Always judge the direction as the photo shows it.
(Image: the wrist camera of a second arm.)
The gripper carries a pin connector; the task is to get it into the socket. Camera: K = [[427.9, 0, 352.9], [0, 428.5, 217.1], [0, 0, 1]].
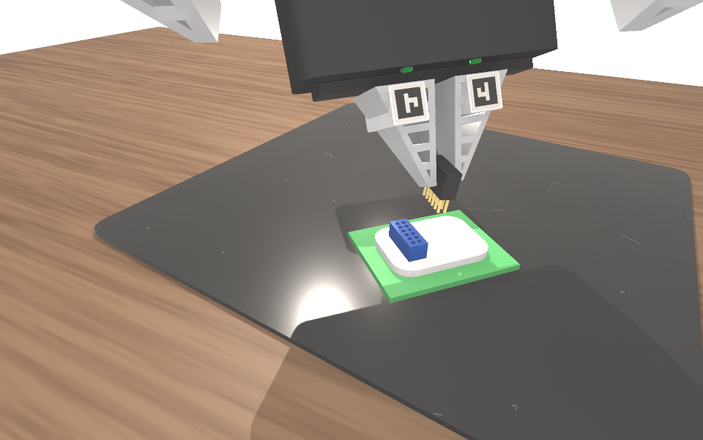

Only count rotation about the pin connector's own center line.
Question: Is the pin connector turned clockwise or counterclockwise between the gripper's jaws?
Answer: clockwise
